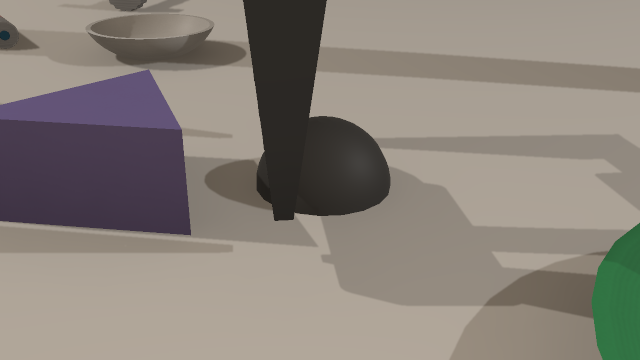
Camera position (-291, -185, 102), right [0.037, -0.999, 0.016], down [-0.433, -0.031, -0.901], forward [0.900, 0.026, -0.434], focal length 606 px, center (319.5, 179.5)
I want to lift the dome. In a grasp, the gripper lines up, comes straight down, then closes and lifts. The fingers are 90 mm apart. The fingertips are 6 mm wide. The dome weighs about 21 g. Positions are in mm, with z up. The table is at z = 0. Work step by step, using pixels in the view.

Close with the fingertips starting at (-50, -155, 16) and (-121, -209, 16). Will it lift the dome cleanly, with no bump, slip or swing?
Open fingertips: (265, 112) and (410, 193)
Their height above the table: 16 mm
Way in: clear.
The fingers overlap it by 10 mm from their tips.
They meet a corner or a slope.
That's too steep for friction to hold.
Answer: No
